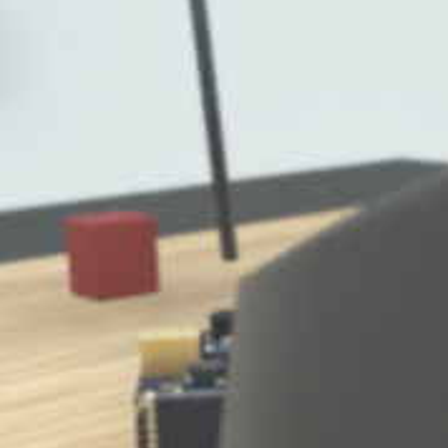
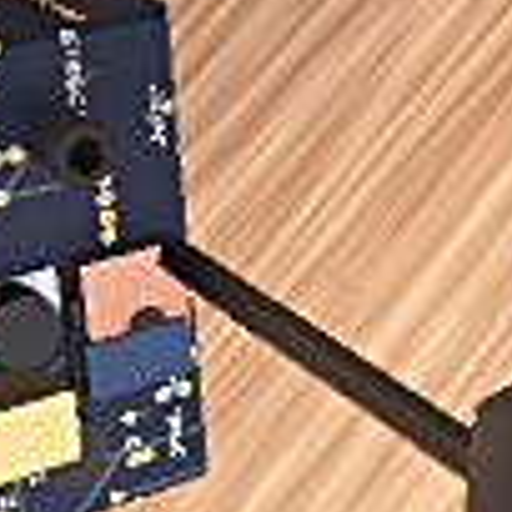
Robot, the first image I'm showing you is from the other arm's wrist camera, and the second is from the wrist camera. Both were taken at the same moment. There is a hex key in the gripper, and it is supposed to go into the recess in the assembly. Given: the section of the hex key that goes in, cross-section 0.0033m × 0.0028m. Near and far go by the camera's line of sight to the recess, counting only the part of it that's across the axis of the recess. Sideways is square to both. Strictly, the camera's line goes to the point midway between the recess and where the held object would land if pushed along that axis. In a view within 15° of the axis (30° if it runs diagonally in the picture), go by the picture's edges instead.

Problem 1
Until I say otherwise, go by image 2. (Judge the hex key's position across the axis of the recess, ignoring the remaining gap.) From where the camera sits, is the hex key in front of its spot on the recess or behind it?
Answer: behind
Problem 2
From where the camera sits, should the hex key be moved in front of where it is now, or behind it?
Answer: in front
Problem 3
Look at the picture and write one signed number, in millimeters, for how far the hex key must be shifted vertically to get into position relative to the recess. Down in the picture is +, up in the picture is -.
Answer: -2.4 mm
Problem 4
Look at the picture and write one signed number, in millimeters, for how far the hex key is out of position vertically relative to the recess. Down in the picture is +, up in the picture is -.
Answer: +2.4 mm
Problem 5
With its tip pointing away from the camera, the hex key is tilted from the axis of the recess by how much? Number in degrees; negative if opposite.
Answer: 7.3
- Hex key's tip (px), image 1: (230, 261)
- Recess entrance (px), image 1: (224, 312)
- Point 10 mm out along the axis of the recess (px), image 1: (222, 260)
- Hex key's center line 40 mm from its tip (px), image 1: (202, 41)
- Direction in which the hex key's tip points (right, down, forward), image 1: [0.11, 0.98, 0.16]
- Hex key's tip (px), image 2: (173, 255)
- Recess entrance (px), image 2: (85, 156)
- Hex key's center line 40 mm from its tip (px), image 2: (430, 430)
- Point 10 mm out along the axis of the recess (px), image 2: (144, 197)
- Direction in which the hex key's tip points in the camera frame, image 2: [-0.59, -0.38, 0.71]
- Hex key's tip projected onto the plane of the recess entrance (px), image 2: (109, 210)
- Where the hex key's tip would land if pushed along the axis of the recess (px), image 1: (233, 318)
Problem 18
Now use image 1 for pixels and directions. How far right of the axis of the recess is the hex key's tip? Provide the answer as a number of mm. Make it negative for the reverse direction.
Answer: 1.6
